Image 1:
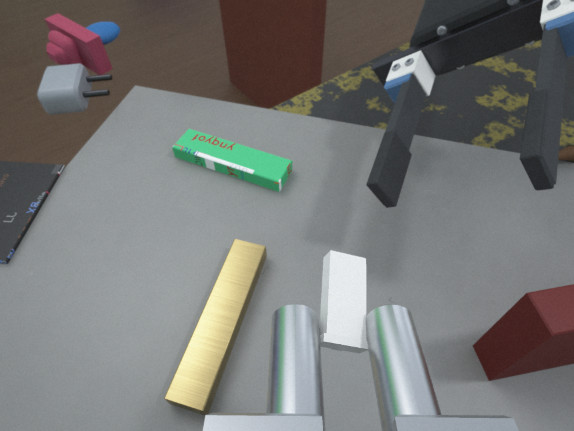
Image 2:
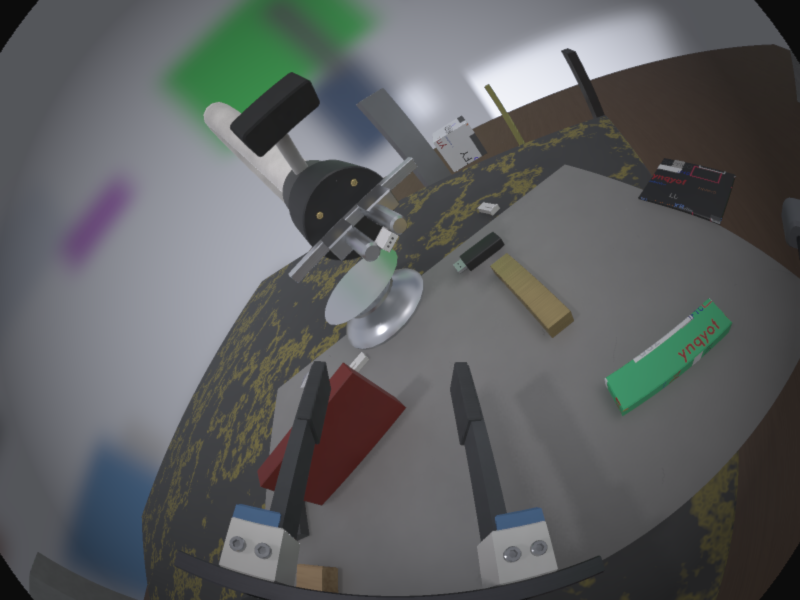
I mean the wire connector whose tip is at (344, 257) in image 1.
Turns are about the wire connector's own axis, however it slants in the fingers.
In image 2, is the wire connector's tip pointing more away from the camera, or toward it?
Toward
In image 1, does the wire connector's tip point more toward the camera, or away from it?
Away
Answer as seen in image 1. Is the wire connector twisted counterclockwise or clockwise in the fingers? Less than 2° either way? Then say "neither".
Clockwise
